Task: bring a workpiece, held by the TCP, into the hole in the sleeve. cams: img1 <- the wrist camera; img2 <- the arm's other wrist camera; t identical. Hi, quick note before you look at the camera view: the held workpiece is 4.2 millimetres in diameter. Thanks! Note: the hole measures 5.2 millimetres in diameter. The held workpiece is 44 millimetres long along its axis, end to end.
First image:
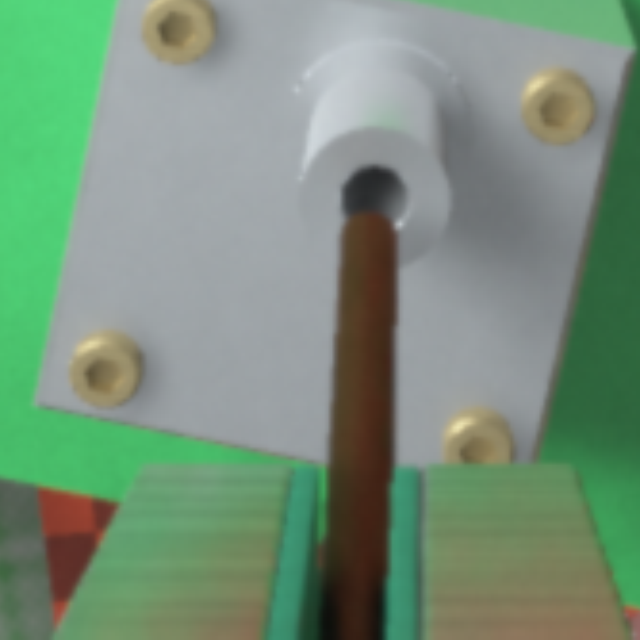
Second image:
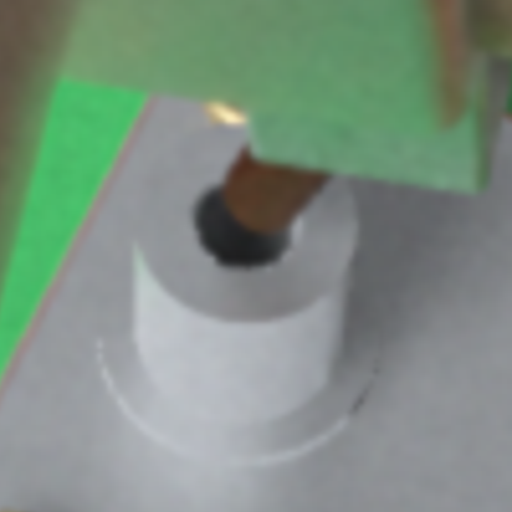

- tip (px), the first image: [369, 234]
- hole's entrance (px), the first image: [374, 199]
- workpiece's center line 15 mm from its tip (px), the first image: [363, 405]
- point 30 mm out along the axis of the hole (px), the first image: [358, 435]
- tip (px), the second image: [263, 192]
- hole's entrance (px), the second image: [245, 221]
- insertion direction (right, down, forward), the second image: [-0.04, 0.26, 0.96]
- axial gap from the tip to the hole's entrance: 3.8 mm
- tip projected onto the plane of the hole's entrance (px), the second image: [261, 229]
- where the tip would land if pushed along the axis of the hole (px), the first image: [371, 210]
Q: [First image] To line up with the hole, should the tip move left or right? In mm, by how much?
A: 0.2 mm right
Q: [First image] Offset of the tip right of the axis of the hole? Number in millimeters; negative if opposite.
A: -0.2
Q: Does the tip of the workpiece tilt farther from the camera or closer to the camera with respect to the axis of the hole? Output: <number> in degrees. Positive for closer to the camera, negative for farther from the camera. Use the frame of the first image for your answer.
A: +17
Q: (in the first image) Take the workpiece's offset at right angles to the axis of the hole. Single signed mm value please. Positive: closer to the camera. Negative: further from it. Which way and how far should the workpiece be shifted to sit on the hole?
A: 0.9
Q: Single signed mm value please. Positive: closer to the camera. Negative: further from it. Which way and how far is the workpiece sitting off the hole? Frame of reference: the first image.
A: -0.9
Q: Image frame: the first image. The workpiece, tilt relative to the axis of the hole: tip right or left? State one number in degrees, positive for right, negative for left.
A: -2
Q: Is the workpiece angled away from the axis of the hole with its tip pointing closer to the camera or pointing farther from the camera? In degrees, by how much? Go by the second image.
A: Hard to tell from this view: somewhere between 10° closer and 20° farther. I'd look again from closer, or from another side.
